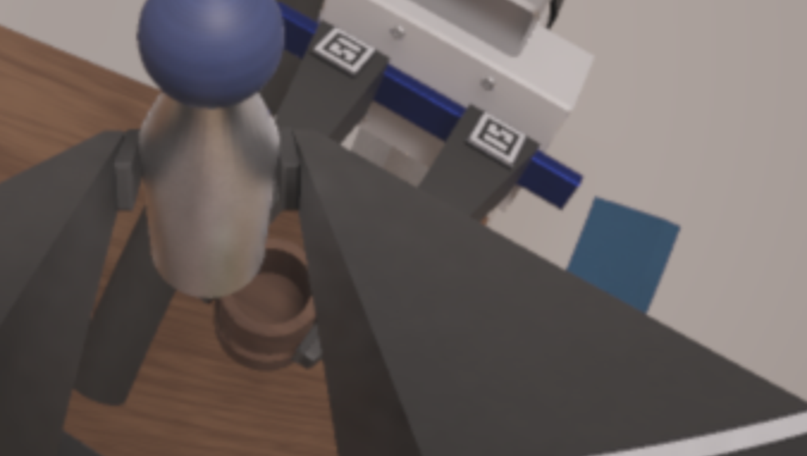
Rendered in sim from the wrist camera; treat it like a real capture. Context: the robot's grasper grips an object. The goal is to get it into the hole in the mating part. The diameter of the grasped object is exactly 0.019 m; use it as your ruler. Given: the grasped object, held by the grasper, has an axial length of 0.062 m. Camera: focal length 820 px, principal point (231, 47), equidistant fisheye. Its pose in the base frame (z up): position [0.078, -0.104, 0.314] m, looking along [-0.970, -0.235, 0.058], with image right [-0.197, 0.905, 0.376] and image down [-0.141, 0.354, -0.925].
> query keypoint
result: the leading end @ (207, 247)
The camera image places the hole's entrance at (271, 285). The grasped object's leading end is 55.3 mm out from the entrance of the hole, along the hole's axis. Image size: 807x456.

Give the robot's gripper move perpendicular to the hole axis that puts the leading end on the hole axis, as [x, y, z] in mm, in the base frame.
[-7.9, 7.8, 14.2]
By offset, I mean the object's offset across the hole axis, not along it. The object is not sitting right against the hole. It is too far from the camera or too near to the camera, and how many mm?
Too near to the camera, by 12.5 mm.
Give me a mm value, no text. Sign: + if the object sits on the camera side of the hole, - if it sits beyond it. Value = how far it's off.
12.5
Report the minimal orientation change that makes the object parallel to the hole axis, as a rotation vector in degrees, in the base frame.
[-1, 6, 1]
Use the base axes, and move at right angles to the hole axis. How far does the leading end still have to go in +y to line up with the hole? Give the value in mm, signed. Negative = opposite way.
7.8
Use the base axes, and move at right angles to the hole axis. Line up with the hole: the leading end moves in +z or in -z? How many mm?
+z, 14.2 mm
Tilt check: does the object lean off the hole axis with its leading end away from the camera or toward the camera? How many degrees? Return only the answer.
Toward, 6°
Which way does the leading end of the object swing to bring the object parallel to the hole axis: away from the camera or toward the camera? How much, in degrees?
Away, 6°
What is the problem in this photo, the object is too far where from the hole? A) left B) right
A
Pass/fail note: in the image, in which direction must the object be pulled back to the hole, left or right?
Right
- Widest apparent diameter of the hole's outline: 81 px
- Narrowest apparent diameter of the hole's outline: 76 px
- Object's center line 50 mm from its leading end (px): (210, 57)
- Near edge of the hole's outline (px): (269, 324)
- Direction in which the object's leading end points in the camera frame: [-0.03, 0.65, 0.76]
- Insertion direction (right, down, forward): [-0.01, 0.57, 0.82]
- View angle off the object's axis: 27°
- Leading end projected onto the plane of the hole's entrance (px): (211, 331)
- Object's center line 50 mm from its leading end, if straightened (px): (201, 92)
